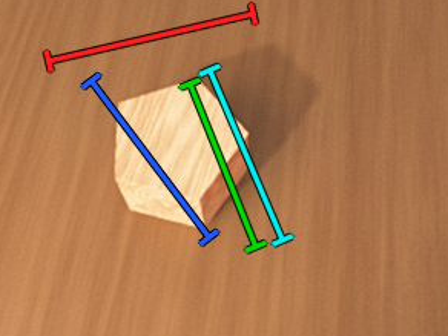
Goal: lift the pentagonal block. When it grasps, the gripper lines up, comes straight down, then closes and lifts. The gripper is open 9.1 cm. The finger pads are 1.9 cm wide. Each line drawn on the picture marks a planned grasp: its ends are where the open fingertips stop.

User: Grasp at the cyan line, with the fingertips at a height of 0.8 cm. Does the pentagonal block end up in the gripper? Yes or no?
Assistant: No
